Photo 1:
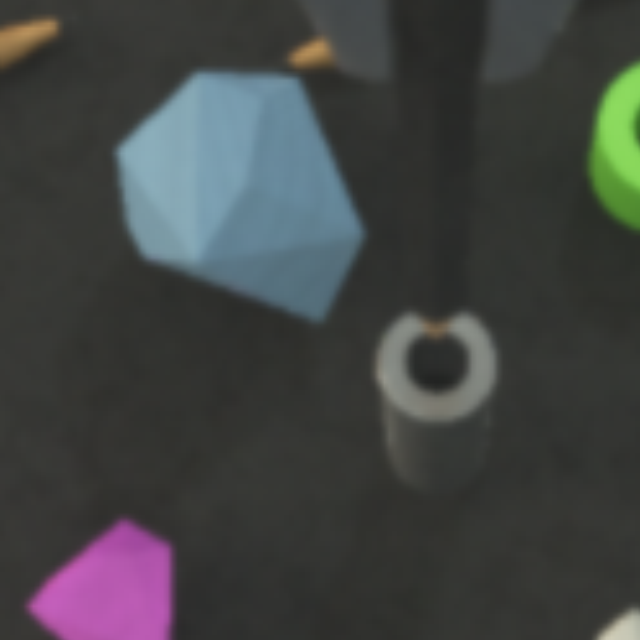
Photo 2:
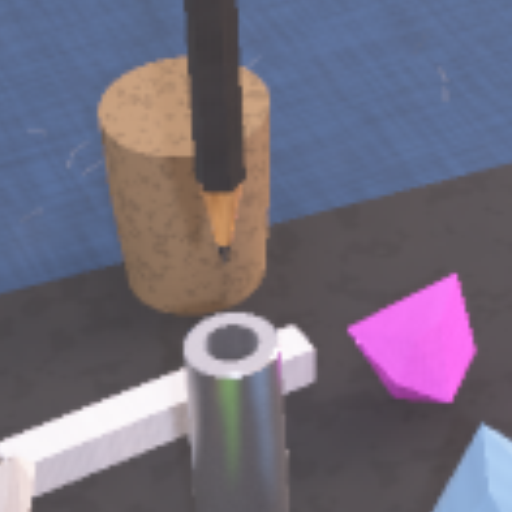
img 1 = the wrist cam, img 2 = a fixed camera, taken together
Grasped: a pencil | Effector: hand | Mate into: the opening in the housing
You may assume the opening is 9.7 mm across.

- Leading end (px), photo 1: [436, 336]
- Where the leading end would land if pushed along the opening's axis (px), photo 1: [436, 367]
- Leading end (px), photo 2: [224, 262]
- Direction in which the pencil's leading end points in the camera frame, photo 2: [0.01, 0.88, 0.48]

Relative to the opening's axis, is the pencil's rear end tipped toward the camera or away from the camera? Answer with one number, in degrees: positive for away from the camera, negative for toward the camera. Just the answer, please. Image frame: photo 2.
-1.5
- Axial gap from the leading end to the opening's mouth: 17.1 mm
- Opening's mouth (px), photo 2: [231, 342]
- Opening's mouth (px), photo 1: [437, 361]
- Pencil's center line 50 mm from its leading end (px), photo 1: [437, 201]
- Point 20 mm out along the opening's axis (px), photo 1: [437, 323]
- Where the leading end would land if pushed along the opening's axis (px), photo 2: [230, 339]

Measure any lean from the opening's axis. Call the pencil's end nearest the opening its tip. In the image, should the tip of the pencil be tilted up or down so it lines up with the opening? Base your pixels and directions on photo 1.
up

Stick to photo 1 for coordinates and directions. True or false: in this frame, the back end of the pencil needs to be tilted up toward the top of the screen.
False

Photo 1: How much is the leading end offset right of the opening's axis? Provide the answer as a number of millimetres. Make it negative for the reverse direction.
-0.1

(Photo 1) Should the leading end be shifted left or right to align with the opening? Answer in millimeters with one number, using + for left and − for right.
-0.1
